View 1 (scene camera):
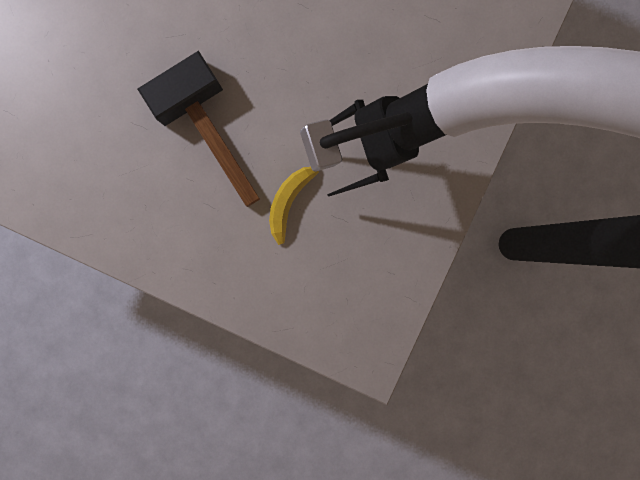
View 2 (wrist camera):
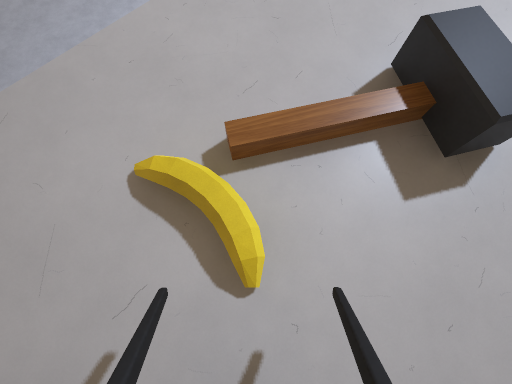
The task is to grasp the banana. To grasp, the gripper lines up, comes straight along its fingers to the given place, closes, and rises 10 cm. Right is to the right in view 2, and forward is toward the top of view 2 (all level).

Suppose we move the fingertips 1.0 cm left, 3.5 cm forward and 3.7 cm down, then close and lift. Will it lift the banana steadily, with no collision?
Yes.

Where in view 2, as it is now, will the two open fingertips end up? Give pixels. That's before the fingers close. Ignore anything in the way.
[175, 236] and [297, 236]

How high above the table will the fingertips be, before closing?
0.7 cm

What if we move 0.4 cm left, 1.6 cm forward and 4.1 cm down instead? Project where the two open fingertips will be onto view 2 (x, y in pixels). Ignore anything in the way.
[182, 264] and [306, 264]

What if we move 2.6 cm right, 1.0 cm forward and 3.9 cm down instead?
[225, 273] and [351, 273]

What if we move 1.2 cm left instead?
[144, 291] and [310, 290]

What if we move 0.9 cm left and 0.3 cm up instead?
[146, 291] and [316, 290]
